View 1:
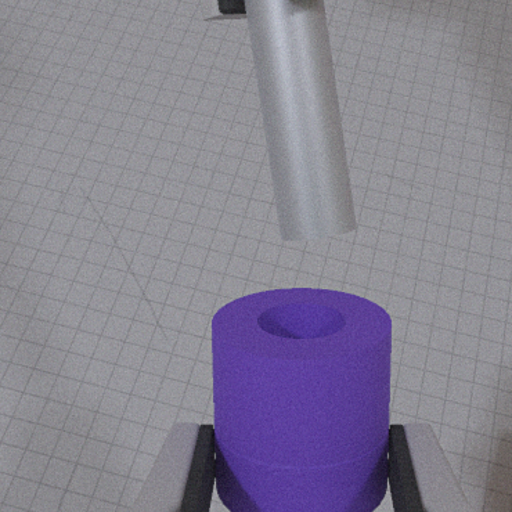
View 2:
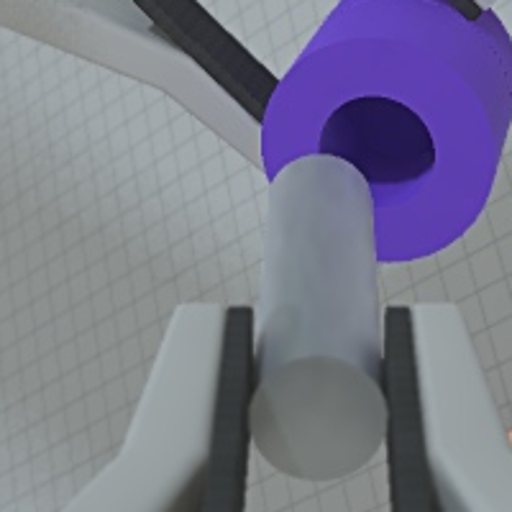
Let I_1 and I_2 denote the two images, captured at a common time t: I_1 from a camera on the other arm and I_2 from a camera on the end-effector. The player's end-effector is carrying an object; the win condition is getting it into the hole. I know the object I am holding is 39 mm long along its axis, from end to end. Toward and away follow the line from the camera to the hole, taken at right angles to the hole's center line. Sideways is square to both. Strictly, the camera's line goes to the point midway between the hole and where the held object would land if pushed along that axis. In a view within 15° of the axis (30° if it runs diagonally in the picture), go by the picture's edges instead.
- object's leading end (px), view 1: (318, 232)
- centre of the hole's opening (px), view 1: (301, 320)
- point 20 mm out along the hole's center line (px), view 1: (301, 186)
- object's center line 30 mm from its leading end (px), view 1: (286, 15)
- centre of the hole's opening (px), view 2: (376, 152)
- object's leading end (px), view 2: (319, 203)
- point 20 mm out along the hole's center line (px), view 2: (338, 230)
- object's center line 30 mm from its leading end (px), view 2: (318, 357)
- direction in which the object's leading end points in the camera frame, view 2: [-0.02, -0.22, 0.98]
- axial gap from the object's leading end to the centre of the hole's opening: 13.9 mm
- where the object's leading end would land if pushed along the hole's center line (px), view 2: (347, 151)
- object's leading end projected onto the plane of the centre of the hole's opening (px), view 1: (318, 326)
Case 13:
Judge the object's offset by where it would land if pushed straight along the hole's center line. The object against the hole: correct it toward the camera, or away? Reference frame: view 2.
toward the camera
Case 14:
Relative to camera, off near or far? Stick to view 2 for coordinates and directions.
Far
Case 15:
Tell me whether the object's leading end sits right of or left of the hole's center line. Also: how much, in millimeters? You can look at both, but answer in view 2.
left, 2.8 mm
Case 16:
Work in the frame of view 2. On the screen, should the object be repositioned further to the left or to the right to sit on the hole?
It should be repositioned further to the right.
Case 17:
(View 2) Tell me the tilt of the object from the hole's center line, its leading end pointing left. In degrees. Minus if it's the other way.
11
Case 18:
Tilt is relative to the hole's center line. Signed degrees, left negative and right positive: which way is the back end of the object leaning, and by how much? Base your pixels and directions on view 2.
+11°
